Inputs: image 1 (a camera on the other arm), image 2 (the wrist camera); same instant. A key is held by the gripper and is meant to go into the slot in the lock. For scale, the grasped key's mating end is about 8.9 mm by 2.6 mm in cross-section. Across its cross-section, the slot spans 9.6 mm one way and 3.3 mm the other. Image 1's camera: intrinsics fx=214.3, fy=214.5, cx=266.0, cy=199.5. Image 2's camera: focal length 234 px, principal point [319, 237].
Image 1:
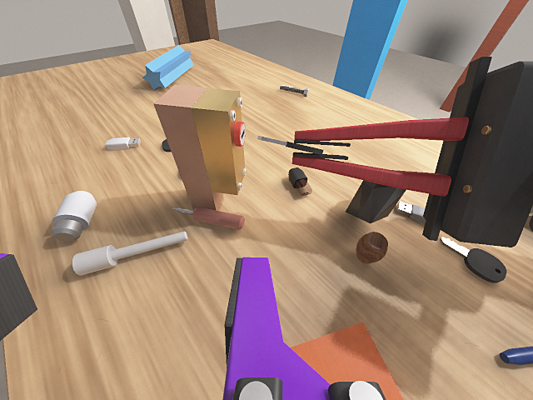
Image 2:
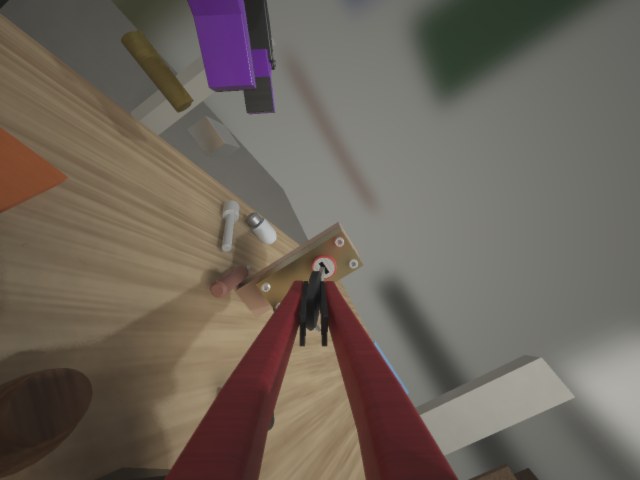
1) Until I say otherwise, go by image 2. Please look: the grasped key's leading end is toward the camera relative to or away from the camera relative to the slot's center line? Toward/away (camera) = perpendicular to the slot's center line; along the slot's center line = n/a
Toward

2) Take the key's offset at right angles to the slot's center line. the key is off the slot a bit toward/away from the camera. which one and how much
toward, 1.3 mm

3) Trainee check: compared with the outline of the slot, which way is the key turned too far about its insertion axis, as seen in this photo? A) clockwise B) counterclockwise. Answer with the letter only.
A

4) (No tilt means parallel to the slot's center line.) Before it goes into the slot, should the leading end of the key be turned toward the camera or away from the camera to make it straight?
away

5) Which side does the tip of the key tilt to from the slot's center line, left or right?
Right

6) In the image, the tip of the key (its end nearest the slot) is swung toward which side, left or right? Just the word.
right
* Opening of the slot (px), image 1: [242, 134]
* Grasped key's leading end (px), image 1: [257, 137]
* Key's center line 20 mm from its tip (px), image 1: [284, 143]
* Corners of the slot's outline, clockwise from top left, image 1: [244, 128], [244, 133], [241, 140], [241, 136]
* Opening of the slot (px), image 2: [324, 267]
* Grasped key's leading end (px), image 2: [322, 271]
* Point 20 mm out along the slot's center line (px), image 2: [323, 278]
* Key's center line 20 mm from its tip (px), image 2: [318, 285]
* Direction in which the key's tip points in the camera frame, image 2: [0.14, -0.26, 0.96]
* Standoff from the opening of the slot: 11.4 mm
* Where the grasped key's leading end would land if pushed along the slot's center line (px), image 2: [322, 266]
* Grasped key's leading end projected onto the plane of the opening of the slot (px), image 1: [242, 135]
